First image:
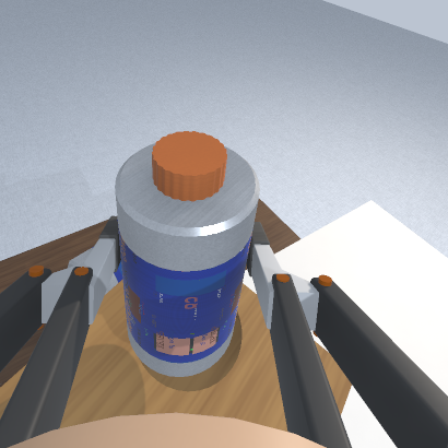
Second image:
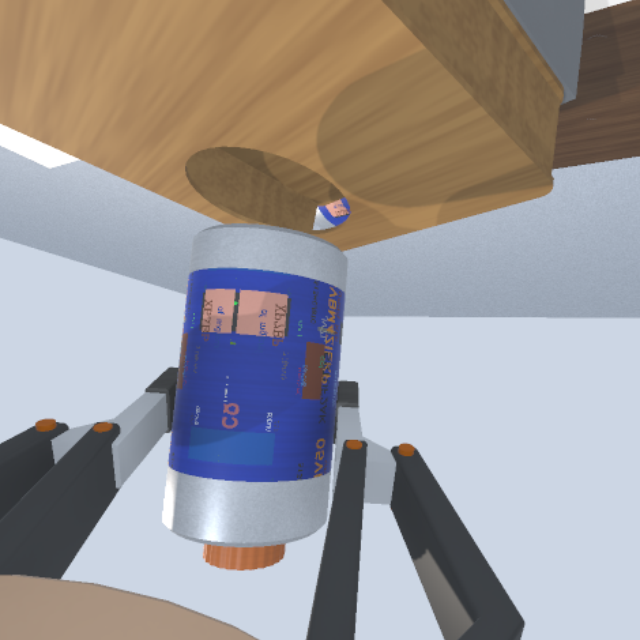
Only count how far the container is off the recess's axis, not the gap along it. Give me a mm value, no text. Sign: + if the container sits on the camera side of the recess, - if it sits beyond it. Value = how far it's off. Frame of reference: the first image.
9

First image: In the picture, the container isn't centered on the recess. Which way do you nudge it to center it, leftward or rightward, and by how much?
Rightward, 5 mm

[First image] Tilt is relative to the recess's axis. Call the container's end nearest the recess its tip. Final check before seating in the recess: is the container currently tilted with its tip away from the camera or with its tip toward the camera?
It is tilted with its tip 3° toward the camera.

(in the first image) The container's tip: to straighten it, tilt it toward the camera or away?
Away, by 3°.

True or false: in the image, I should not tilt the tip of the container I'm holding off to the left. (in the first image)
False
